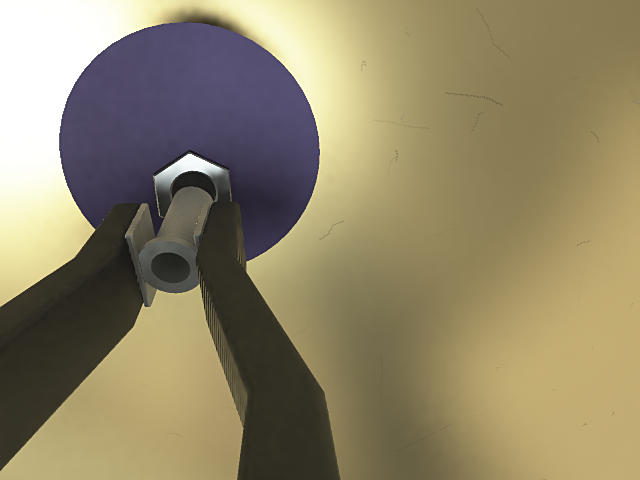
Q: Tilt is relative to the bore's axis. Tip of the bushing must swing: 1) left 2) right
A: 1
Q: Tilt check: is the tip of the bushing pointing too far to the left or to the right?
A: right
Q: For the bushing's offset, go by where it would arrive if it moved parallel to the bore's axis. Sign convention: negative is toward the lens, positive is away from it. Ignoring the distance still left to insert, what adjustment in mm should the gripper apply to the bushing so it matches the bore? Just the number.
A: -2.1
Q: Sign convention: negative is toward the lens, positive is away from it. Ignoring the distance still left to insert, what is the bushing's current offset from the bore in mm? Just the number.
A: 2.1
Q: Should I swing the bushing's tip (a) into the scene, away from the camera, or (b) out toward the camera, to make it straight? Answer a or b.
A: a
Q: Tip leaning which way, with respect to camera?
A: Toward the camera.
